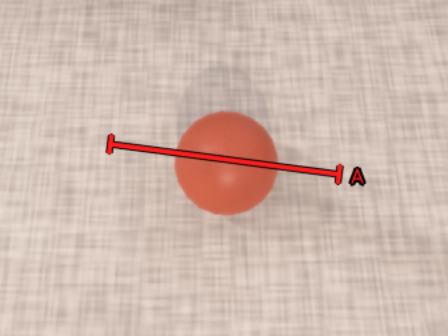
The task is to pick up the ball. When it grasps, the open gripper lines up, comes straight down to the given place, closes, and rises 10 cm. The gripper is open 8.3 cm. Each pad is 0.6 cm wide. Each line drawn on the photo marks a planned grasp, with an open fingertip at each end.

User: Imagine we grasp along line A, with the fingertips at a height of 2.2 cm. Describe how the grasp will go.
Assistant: It's held firmly, and lifts cleanly.
